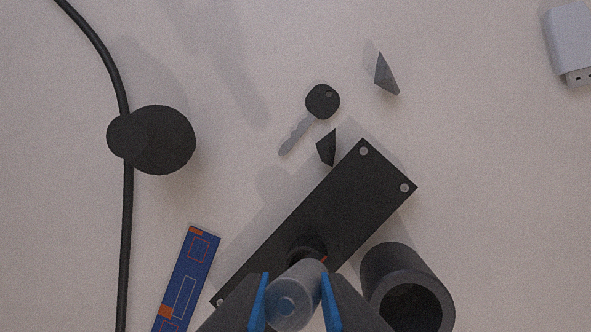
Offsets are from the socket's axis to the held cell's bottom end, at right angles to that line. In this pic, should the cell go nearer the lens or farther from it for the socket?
Farther
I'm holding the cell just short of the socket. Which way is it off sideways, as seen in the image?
Right.
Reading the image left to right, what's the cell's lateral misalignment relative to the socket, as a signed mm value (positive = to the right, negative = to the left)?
+5.7 mm
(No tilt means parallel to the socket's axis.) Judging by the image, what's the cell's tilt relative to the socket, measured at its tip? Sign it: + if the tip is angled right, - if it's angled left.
7°
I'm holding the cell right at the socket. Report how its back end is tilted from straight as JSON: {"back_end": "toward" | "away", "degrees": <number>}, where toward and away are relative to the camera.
{"back_end": "toward", "degrees": 5}
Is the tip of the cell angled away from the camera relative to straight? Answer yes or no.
yes
